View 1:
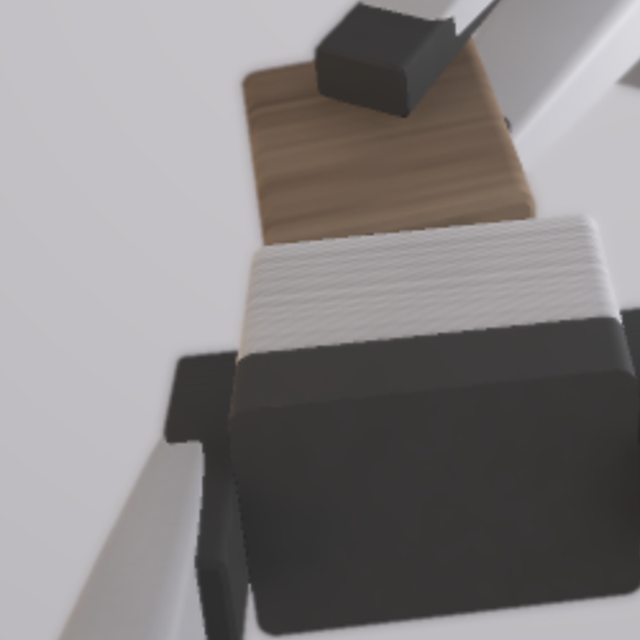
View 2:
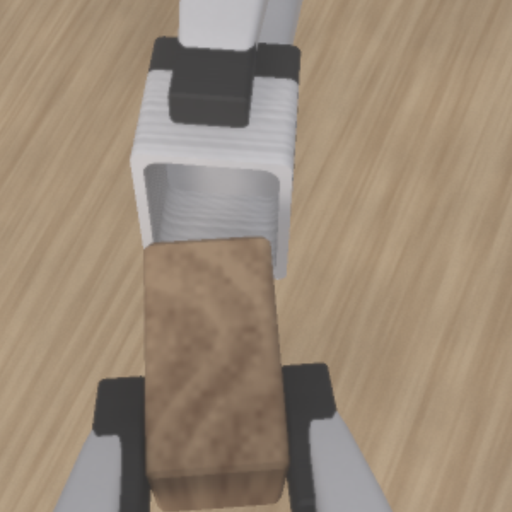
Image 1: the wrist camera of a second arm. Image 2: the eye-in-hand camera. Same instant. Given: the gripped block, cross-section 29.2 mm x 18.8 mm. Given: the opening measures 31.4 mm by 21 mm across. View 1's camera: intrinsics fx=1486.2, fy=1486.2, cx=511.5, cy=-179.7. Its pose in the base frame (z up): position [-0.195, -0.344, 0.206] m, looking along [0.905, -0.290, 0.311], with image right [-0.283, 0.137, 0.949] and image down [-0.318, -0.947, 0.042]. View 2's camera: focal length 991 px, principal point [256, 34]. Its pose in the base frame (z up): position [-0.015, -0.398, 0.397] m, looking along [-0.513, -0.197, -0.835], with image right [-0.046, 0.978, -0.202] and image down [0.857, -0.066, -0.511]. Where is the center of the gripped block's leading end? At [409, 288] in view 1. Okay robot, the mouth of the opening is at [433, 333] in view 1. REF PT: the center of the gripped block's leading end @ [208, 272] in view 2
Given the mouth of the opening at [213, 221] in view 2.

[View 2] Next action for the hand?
Tilt the gripped block's back end 10° left and 8° to the near side, pivoting on its leading end. Move the gripped block 2 mm to the near side. Then slide it straight in.
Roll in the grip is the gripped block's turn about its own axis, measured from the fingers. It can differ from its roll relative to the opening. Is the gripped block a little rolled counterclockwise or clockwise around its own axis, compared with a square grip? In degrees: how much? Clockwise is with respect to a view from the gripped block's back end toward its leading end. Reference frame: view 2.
1° clockwise
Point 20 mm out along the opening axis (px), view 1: [427, 224]
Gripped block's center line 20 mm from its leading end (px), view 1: [379, 169]
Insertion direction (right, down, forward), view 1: [0.09, 0.30, -0.95]
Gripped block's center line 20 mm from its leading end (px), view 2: [214, 403]
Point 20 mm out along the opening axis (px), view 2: [198, 337]
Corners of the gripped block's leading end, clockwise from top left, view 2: [147, 242], [265, 235], [260, 298], [159, 305]
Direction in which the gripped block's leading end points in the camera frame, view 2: [-0.07, -0.83, 0.56]
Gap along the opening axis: 8 mm
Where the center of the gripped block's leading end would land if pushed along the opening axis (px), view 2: [214, 229]
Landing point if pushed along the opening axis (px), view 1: [411, 335]
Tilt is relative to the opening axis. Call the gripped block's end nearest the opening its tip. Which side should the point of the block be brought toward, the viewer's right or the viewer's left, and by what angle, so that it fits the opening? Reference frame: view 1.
The viewer's left, 9°
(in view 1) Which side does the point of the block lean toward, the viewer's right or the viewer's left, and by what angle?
The viewer's right, 9°
